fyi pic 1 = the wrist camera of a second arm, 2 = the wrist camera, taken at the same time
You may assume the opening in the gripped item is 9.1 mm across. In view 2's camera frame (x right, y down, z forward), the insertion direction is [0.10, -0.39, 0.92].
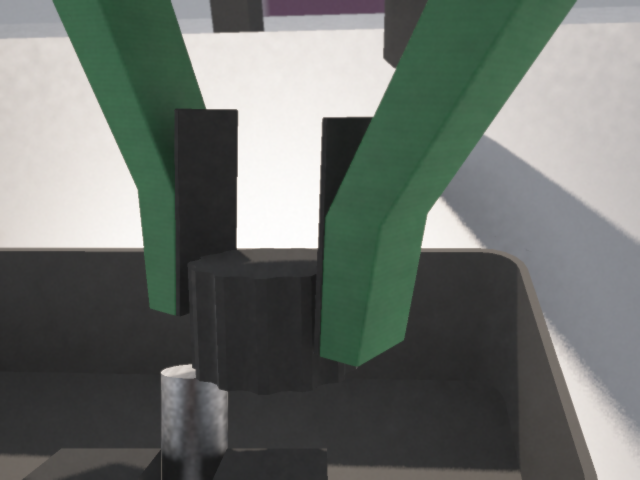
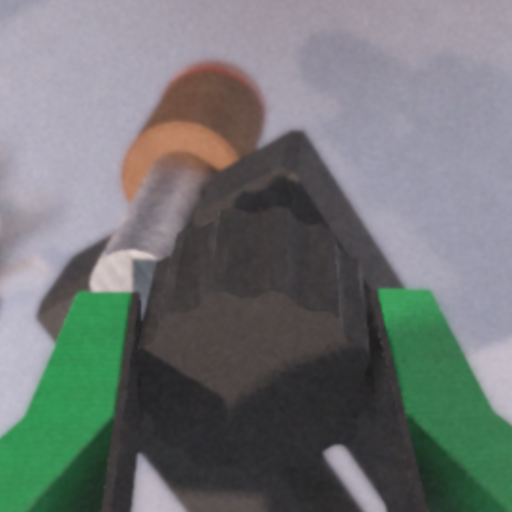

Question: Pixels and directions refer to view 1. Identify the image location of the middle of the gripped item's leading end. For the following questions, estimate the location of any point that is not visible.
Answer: (275, 364)
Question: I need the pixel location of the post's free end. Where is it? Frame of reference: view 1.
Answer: (194, 370)
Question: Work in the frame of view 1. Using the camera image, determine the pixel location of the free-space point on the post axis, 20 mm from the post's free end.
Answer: (193, 221)
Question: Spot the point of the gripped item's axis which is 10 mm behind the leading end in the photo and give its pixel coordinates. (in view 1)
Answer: (273, 285)
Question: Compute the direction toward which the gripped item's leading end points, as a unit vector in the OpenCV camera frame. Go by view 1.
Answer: [0.01, 0.99, 0.16]
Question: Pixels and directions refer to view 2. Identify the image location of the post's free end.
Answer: (133, 289)
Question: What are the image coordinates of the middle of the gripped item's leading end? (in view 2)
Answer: (258, 296)
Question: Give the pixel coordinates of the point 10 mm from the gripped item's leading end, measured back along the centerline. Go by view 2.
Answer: (254, 365)
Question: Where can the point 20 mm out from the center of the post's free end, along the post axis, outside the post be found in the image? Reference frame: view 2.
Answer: (79, 409)
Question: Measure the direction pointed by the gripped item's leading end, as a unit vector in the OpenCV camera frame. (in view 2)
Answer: [0.04, -0.49, 0.87]
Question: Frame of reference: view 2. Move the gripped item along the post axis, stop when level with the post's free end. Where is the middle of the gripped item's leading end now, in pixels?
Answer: (260, 285)
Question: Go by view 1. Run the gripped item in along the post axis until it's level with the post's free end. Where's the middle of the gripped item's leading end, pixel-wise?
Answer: (275, 381)
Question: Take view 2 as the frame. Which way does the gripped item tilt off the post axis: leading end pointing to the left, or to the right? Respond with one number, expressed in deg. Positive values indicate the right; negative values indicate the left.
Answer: -5.3
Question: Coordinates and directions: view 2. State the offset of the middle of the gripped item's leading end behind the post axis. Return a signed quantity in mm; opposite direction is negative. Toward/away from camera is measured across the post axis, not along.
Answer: -5
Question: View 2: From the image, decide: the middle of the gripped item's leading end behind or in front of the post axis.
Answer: in front
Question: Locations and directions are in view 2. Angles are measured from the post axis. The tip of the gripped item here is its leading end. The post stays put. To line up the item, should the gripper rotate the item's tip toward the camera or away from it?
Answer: Rotate the tip 5.3° away from the camera.
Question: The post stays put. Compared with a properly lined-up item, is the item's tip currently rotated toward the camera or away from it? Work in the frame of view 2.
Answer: The tip is rotated 5.3° toward the camera.
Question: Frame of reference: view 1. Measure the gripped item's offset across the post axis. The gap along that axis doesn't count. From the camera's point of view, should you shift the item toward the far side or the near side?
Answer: The far side
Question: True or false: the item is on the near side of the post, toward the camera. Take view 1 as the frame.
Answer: True
